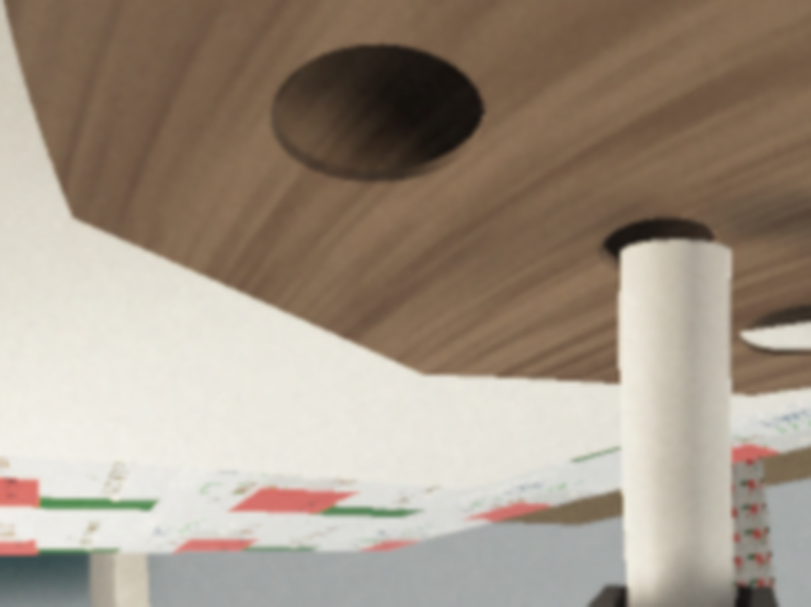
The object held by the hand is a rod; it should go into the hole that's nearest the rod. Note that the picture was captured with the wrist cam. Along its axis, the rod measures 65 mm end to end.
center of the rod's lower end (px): (675, 253)
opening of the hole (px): (660, 249)
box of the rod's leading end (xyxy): [621, 240, 730, 263]
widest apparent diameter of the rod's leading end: 109 px
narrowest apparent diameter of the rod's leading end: 24 px
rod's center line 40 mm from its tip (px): (679, 553)
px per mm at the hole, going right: 6.7
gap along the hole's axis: 7.4 mm
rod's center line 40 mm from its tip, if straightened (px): (700, 558)
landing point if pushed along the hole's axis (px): (673, 206)
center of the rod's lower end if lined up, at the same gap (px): (662, 292)
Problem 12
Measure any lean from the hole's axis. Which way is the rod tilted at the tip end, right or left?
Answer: Right
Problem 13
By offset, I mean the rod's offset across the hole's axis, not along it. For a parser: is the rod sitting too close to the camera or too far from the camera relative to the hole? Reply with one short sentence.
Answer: It is too close to the camera.
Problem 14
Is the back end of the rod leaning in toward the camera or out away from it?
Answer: away
